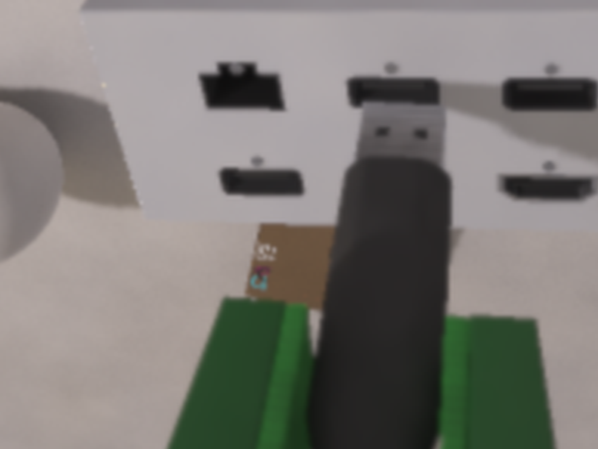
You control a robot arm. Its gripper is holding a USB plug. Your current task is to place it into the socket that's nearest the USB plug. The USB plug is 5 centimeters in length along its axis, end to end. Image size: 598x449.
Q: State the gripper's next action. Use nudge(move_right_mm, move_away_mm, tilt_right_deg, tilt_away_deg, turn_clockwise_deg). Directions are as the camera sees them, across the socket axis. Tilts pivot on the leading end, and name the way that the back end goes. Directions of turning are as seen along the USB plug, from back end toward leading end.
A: nudge(-2.0, 3.6, 0, 0, -3)
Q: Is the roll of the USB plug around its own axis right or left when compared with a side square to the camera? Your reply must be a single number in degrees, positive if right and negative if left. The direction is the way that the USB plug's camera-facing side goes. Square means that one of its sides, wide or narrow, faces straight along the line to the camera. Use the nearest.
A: -5
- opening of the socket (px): x=393, y=93
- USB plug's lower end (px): x=404, y=114
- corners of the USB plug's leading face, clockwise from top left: x=363, y=100, x=446, y=104, x=446, y=127, x=364, y=122
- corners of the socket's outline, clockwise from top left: x=351, y=81, x=433, y=81, x=434, y=105, x=354, y=104
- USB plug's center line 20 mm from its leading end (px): x=393, y=229
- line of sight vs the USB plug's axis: 46 deg
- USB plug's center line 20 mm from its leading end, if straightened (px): x=392, y=229
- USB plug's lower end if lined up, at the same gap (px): x=389, y=129
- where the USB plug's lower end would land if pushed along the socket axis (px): x=408, y=77
